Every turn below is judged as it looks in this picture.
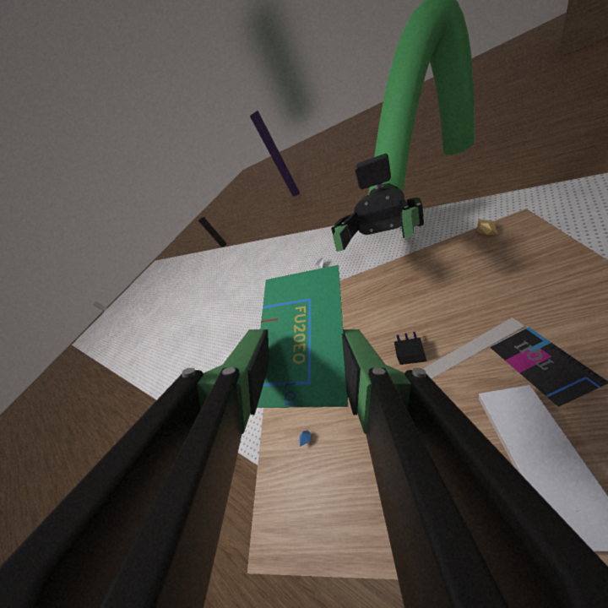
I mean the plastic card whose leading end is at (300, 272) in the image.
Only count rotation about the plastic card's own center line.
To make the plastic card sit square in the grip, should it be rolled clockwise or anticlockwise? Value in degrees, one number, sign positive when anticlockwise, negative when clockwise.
-20
